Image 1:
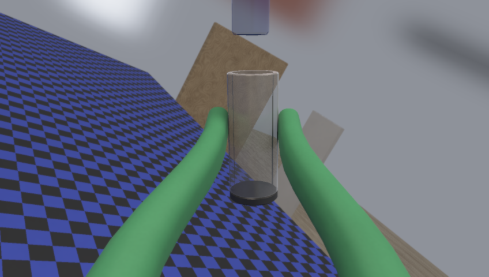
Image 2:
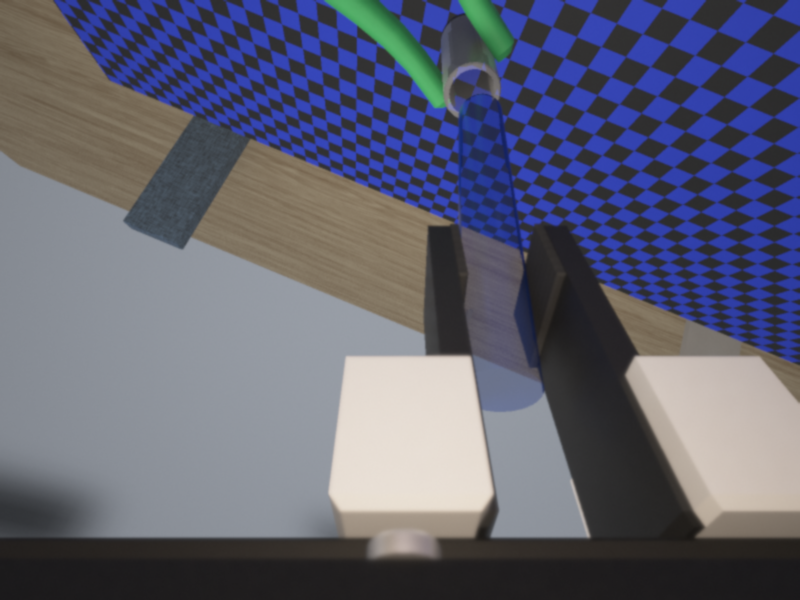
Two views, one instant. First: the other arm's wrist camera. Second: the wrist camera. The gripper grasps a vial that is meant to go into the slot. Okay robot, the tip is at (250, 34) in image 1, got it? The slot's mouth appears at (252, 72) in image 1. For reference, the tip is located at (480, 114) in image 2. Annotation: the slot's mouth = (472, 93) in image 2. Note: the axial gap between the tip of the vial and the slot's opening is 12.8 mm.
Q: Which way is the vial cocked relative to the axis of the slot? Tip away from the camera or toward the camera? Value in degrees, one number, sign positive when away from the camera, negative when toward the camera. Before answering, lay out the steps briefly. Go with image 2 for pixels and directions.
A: If it were straight, the vial would be seen about 27° from end-on
It's seen about 25° from end-on
Its tail end leans 27 - 25 = 2° toward the camera, so its tip points away from the camera
Answer: 2

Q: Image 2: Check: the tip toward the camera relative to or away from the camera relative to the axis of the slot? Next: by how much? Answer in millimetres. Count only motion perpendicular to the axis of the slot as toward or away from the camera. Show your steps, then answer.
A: Image 2: tip at (480, 114), slot at (472, 93)
Image 1: tip at (250, 34), slot at (252, 72)
Let g be the gap along the axis, d the offset away from image 2's camera, and s the offset to the right in image 2
s ≈ 1.3 mm
In image 2 it looks 6.2 mm out along the axis: 0.41 g + 0.91 d - 0.01 s = 6.2
In image 1 it looks 12.9 mm out along the axis: 1.0 g + 0.07 d + 0.04 s = 12.9
Solving: g = 12.8 mm, d = 1.1 mm
Answer: away, 1.1 mm

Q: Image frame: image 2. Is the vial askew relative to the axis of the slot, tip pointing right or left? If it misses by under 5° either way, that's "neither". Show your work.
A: Tip at (480, 114)
50 mm back along its center line: (487, 215)
If it were straight, that would be at (497, 219)
The difference has a component of 9.0 px left
At about 4.57 px/mm, that's 9.0 / 4.57 = 2.0 mm
Its tail end leans asin(2.0 / 50) = 2° that way, so its tip points right
Answer: neither
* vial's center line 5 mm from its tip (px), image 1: (250, 19)
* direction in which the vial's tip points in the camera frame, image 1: [0.00, 0.95, 0.30]
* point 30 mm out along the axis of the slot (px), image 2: (479, 141)
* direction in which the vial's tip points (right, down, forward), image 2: [0.09, -0.74, 0.67]
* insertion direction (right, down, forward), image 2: [0.04, -0.76, 0.65]
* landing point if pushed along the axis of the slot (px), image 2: (476, 95)
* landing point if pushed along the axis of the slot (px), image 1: (250, 71)

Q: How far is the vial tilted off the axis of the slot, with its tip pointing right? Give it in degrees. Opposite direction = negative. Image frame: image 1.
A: -1
